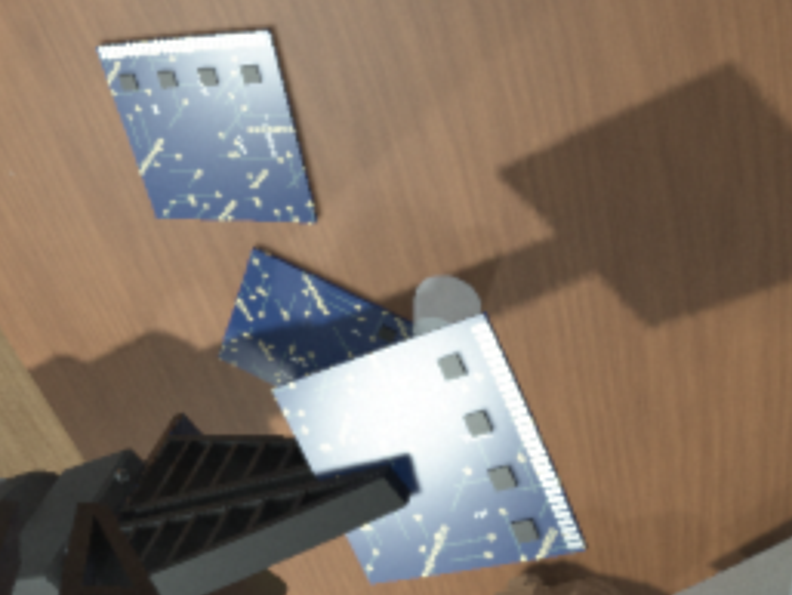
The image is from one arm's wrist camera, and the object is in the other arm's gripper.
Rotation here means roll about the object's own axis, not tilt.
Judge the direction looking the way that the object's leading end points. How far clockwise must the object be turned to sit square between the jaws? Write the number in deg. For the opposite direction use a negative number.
19

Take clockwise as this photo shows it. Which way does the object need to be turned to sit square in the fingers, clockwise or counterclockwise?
counterclockwise
